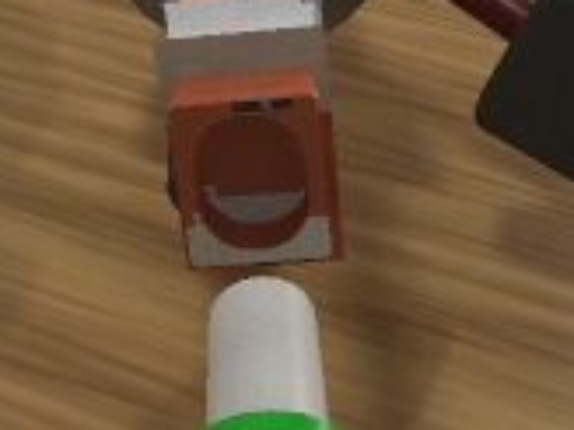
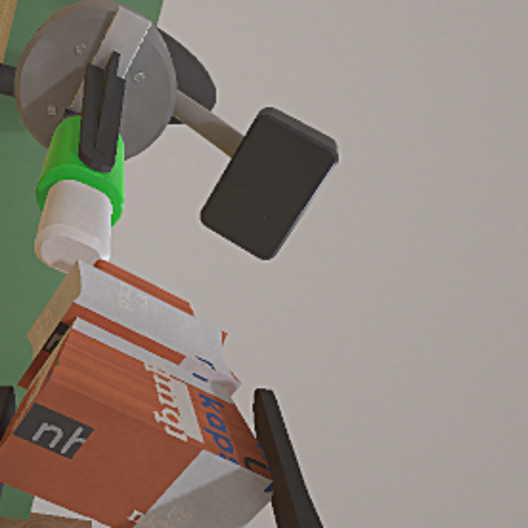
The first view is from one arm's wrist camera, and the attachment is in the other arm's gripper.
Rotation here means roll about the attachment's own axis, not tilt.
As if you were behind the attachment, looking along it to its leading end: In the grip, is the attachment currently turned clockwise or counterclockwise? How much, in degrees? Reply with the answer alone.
32 degrees clockwise
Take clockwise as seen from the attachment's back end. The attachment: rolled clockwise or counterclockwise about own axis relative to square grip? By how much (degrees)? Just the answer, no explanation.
32 degrees clockwise
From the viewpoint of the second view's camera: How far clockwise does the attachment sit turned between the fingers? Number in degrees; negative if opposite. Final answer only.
32
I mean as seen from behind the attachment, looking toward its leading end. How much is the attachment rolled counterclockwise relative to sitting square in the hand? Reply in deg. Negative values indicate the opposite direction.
-32
